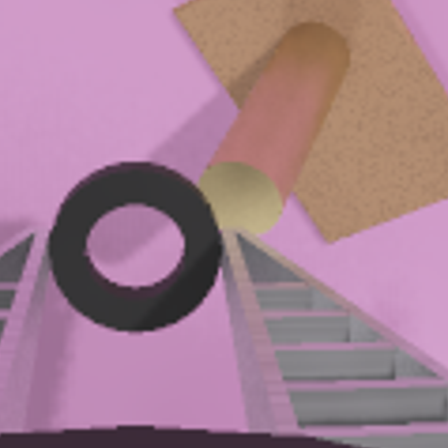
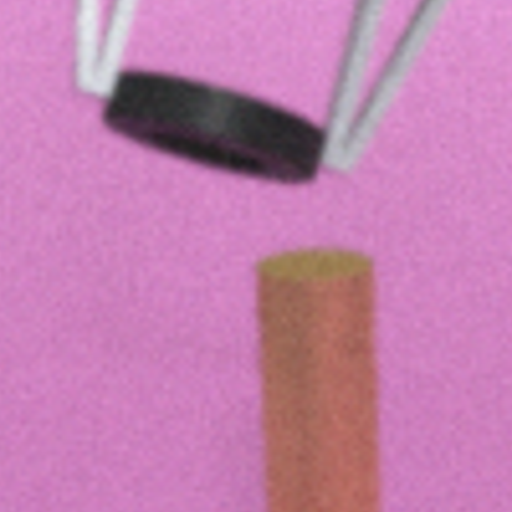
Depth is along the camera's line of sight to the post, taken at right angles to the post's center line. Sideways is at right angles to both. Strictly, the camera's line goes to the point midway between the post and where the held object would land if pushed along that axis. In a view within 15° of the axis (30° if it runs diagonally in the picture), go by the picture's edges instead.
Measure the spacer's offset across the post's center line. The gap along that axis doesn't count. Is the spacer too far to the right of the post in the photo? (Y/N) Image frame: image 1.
N

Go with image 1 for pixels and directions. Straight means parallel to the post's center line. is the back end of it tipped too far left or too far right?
right

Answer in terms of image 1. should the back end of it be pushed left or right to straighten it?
left

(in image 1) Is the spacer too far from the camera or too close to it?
Too far from the camera, by 5.1 mm.

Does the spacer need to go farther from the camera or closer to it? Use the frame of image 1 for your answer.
Closer to the camera, by 5.1 mm.

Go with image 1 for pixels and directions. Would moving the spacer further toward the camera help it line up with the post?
Yes

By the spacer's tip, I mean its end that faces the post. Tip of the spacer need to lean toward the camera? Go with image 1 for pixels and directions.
Yes

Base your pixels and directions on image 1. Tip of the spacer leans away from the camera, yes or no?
Yes

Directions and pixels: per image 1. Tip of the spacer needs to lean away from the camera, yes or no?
No
